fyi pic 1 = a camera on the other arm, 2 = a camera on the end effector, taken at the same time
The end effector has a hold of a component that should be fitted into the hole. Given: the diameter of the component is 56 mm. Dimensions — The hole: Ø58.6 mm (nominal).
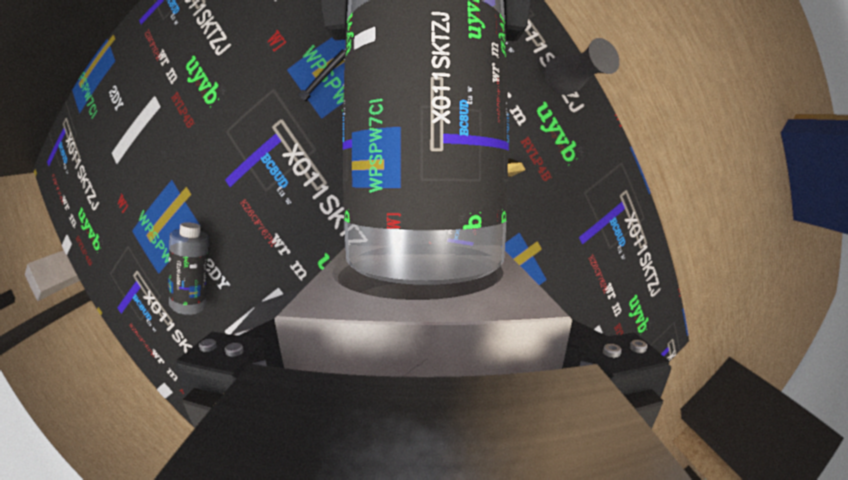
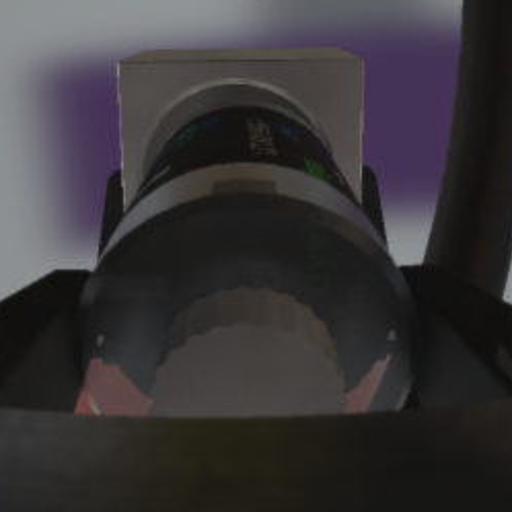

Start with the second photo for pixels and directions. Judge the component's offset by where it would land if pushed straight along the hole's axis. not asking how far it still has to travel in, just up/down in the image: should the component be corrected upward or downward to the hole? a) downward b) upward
b
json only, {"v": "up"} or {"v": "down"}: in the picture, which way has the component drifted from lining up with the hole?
{"v": "down"}
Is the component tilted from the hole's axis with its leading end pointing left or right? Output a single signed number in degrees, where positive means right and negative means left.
0
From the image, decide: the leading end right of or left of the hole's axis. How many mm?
Right, 3 mm
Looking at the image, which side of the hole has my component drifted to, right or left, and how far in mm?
Right, 3 mm
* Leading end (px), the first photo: (425, 259)
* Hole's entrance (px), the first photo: (417, 267)
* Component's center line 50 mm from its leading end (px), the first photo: (425, 117)
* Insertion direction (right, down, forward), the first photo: [0.00, 0.98, 0.21]
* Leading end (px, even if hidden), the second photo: (244, 188)
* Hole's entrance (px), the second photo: (235, 178)
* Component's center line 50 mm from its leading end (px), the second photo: (244, 245)
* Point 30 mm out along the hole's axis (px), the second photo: (234, 206)
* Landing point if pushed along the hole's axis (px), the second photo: (244, 185)
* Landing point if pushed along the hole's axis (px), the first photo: (425, 269)
